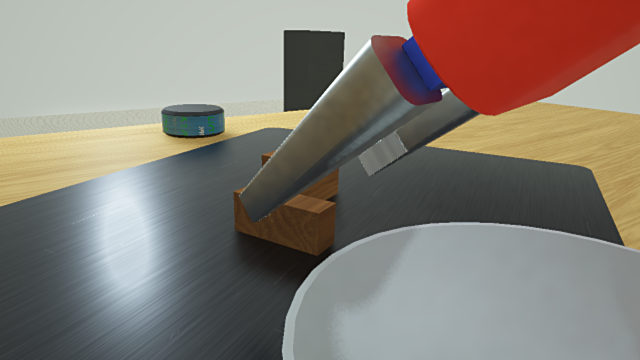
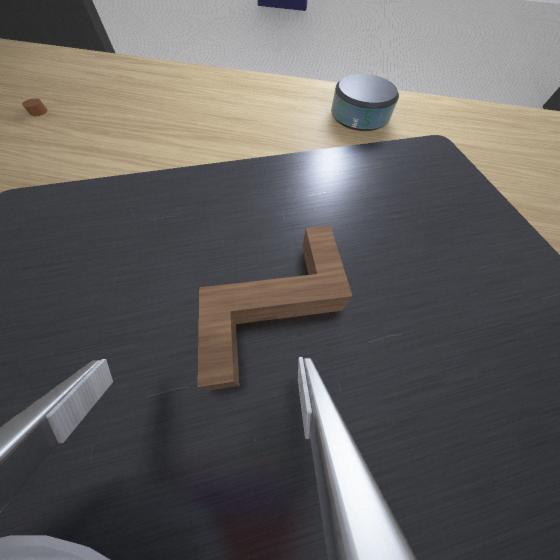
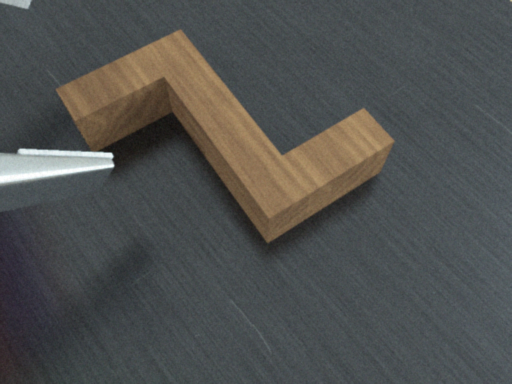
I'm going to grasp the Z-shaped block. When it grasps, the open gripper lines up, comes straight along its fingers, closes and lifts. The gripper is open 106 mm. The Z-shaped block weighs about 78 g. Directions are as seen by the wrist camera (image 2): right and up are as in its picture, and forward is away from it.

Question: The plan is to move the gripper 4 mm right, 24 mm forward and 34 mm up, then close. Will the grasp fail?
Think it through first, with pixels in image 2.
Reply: Open fingertips: (142, 305) and (301, 304)
Their height above the table: 39 mm
Way in: clear.
Between the pads: nothing. They close 5 mm to the side of it.
Answer: Yes.
